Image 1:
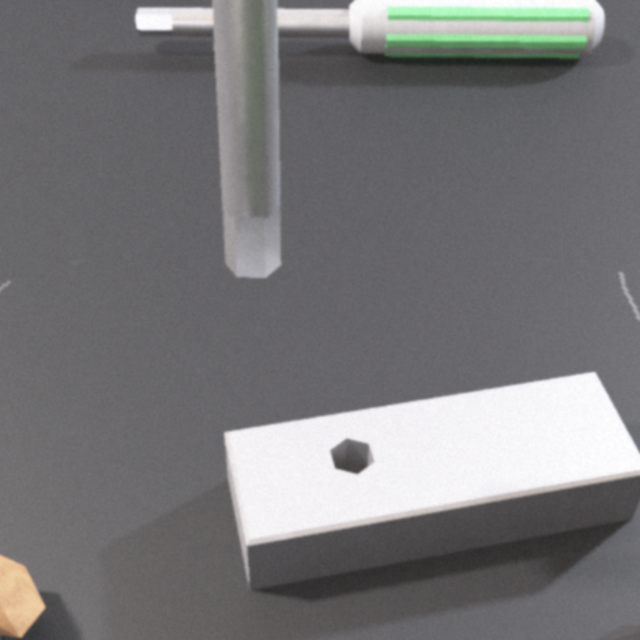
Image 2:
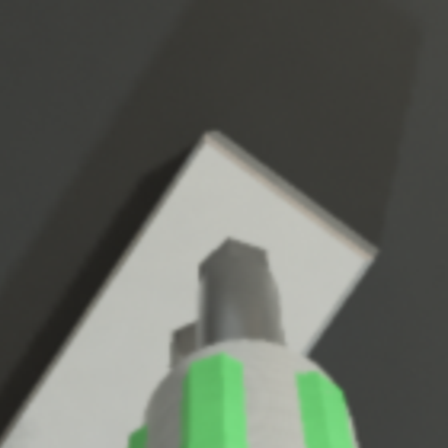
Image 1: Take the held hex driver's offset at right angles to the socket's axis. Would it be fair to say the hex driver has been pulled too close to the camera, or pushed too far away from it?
pulled

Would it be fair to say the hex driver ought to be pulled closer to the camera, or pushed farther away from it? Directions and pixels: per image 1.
pushed

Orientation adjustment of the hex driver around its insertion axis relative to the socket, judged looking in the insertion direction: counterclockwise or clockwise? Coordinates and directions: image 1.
clockwise

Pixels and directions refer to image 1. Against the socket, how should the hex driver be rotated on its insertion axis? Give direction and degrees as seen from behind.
Clockwise 16°

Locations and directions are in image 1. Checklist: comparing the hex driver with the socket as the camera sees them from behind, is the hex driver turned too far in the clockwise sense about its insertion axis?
No

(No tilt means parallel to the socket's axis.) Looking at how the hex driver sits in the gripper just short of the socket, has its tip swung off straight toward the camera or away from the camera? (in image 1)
Its tip has swung 9° toward the camera.

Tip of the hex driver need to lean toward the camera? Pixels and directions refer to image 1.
No

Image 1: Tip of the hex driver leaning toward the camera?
Yes

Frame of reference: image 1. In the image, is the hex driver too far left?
Yes

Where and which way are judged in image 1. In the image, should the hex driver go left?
No
